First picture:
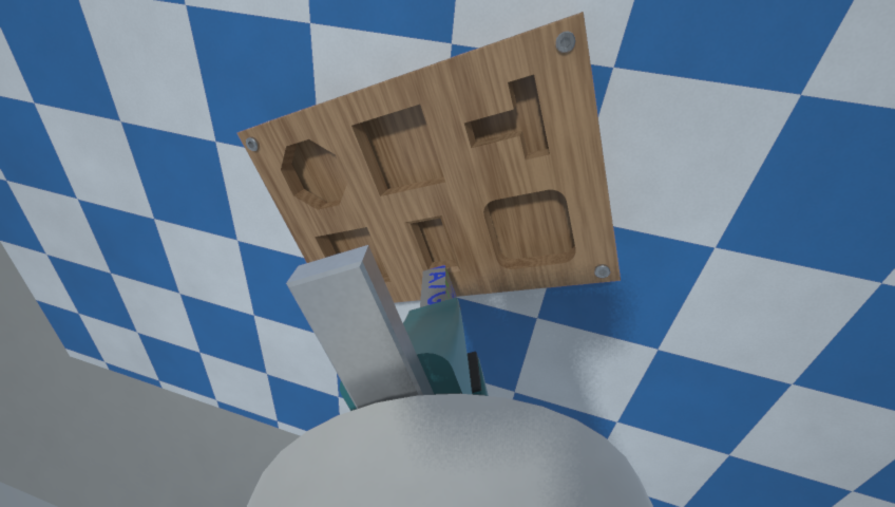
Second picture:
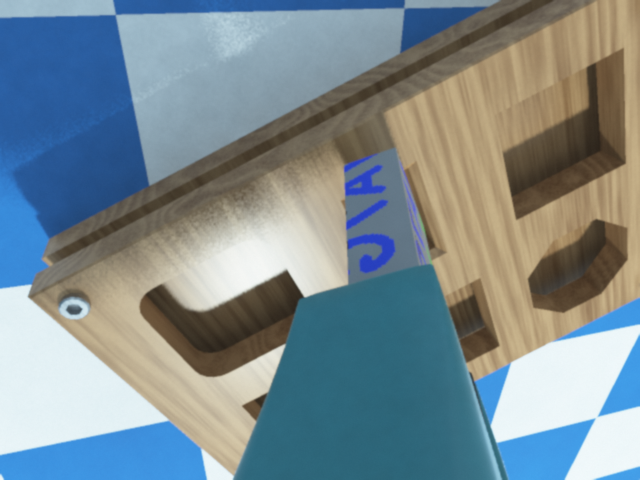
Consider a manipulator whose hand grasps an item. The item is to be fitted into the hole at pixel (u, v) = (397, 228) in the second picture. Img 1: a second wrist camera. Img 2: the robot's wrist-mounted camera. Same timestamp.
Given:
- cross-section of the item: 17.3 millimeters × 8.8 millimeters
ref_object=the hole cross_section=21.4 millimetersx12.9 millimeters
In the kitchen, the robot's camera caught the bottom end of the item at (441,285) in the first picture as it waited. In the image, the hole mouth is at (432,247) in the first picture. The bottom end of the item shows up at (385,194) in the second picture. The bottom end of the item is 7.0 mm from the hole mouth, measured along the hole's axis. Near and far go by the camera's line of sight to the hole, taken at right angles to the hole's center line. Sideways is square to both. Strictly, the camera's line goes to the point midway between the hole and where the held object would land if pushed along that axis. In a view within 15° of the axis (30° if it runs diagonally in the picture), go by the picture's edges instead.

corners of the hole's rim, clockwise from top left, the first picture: (408,225), (439,219), (456,268), (427,272)
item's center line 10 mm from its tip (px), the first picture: (441,299)
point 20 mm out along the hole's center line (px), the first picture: (415,275)
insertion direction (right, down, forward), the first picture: [0.27, -0.51, 0.82]
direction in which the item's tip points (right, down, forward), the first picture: [-0.02, -0.43, 0.90]
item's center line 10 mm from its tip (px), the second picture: (390,230)
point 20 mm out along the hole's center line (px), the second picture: (443,288)
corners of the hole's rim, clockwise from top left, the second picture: (350,203), (411,171), (439,250), (385,278)
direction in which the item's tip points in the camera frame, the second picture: [0.02, -0.65, 0.76]
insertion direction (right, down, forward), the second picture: [-0.26, -0.53, 0.81]
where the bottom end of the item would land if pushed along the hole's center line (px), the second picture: (371,177)
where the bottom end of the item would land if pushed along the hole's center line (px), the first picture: (445,276)
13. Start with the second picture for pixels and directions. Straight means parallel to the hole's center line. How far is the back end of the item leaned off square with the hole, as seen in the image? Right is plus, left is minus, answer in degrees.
-17°
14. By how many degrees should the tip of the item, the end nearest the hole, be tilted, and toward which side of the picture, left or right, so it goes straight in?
17° to the left
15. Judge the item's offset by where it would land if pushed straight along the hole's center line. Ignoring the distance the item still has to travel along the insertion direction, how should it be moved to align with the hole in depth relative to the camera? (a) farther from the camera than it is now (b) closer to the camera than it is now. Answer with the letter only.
a
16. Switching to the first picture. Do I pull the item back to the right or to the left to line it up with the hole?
left
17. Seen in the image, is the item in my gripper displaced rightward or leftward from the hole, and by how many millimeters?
Rightward, 10.0 mm
